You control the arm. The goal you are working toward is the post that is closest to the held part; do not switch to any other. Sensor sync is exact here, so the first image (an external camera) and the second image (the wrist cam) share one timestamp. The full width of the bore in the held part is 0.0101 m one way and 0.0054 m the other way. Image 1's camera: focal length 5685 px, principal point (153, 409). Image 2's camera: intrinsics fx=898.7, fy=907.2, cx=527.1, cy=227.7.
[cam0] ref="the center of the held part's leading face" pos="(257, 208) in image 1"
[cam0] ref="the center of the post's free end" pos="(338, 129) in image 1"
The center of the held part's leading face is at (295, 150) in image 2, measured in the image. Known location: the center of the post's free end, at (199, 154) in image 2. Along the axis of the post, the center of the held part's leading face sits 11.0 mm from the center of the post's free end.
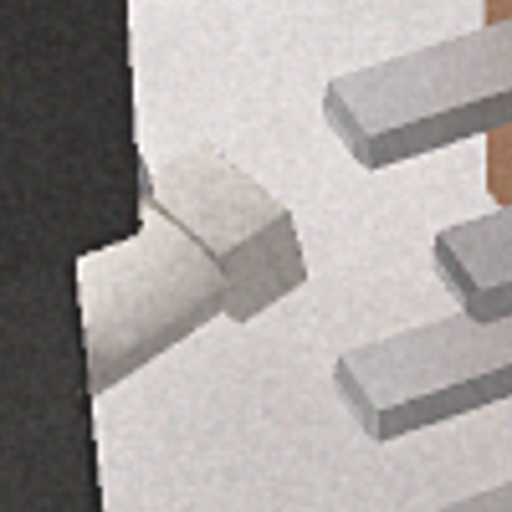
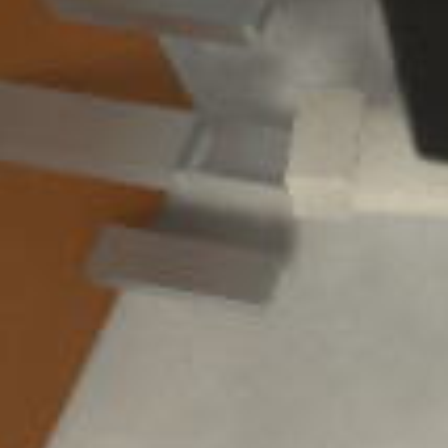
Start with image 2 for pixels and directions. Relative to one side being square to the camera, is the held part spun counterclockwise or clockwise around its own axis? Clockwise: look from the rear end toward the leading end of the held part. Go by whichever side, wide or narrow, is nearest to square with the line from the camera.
Clockwise

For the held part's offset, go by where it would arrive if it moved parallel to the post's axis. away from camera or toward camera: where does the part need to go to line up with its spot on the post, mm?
toward camera, 4.3 mm

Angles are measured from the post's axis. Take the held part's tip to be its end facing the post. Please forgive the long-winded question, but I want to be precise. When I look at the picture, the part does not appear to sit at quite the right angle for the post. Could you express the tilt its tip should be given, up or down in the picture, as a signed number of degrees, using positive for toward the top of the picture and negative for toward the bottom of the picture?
+5.0°

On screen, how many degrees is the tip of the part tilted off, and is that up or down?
5.0°, down

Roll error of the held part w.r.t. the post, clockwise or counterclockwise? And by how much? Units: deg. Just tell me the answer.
1.4 degrees counterclockwise

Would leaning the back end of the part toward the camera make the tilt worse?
No

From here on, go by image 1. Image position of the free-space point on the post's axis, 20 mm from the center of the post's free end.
(154, 191)

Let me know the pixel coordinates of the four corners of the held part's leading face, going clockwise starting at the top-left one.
(203, 135), (292, 211), (310, 281), (223, 205)

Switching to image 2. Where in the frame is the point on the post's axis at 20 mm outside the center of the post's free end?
(346, 179)

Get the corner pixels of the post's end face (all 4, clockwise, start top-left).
(207, 127), (213, 138), (192, 181), (186, 171)

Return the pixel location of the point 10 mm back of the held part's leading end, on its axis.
(371, 157)

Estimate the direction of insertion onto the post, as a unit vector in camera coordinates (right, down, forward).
[-0.98, -0.17, 0.12]

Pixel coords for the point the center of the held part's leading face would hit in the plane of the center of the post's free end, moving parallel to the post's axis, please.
(218, 137)

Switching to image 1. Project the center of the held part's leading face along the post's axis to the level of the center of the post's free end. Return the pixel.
(358, 173)

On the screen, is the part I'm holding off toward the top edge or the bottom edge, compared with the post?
bottom

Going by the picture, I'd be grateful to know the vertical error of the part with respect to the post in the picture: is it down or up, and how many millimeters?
Down, 4.8 mm
